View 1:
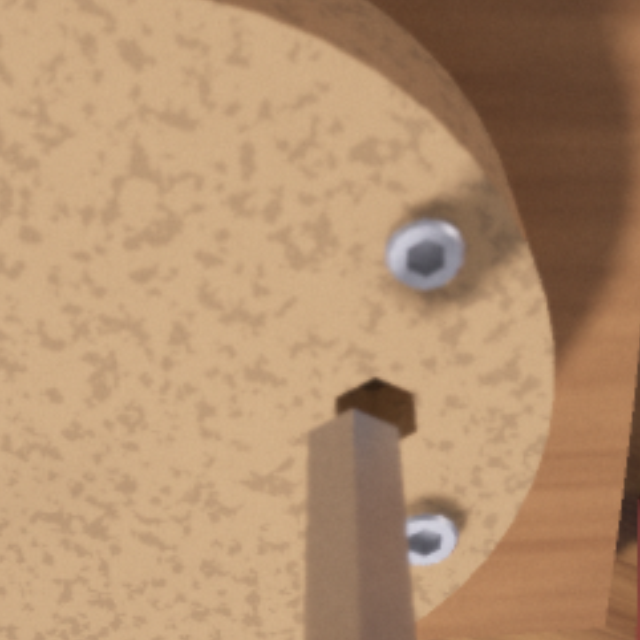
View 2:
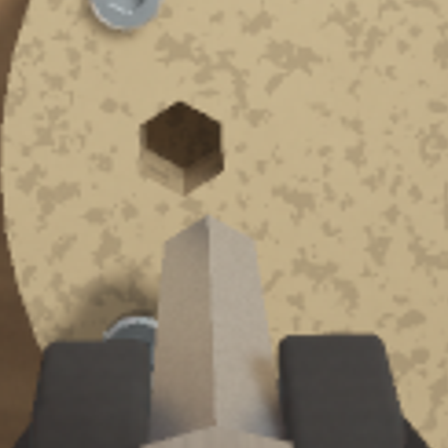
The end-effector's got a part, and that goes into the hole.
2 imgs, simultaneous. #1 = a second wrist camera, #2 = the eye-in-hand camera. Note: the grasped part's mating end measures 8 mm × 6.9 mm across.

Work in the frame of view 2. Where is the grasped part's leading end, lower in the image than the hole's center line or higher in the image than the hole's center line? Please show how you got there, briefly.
Tip at (209, 265), hole at (181, 148)
Gap along the axis ≈ 12.4 mm
Pushed straight in, it lands at (208, 218)
Its miss has a component of 70.3 px toward the bottom of the picture
Scale that way ≈ 11.75 px/mm
Offset = 70.3 / 11.75 = 6.0 mm
Answer: lower
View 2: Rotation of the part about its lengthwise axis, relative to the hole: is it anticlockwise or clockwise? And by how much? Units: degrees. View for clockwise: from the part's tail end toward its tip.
0 deg
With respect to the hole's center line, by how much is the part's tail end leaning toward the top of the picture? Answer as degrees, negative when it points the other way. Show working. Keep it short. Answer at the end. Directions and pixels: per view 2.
Tip at (209, 265)
20 mm back along its center line: (214, 374)
If it were straight, that would be at (214, 374)
The difference has a component of 0.0 px toward the top of the picture
At about 17.19 px/mm, that's 0.0 / 17.19 = 0.0 mm
Its tail end leans asin(0.0 / 20) = 0° that way
Answer: 0
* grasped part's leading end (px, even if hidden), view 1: (353, 446)
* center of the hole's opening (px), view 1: (376, 415)
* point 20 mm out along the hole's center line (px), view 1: (385, 569)
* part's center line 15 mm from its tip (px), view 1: (358, 579)
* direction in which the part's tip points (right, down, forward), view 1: [0.01, -0.38, 0.93]
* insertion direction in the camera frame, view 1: [0.01, -0.38, 0.93]
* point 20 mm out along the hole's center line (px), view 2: (178, 213)
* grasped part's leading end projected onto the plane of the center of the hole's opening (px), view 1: (350, 359)
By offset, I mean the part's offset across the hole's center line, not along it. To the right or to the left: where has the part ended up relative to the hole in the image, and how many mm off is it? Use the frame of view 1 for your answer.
To the left, 2.0 mm
